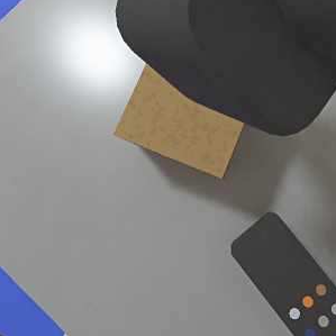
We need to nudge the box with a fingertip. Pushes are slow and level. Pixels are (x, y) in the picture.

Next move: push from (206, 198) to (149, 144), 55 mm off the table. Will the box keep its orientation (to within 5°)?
No.
